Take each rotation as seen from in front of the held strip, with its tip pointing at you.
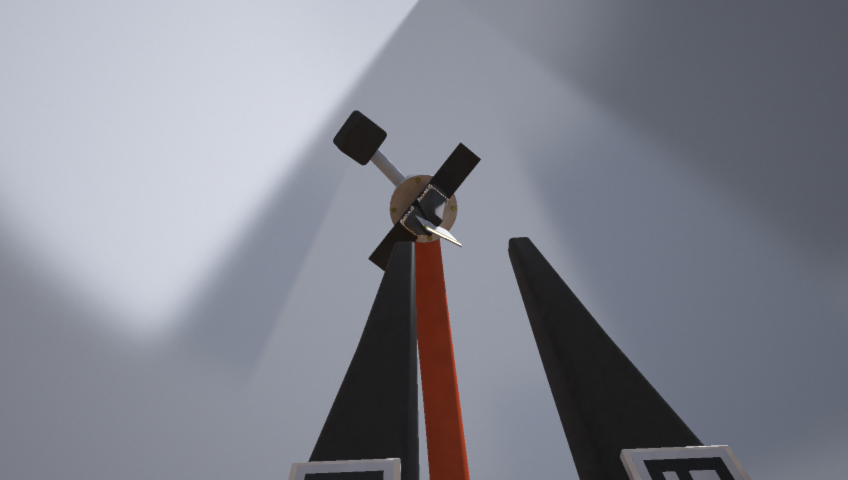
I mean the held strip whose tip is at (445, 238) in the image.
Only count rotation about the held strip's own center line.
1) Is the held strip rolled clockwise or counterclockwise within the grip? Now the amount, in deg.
11 degrees counterclockwise
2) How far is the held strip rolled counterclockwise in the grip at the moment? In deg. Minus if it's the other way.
11
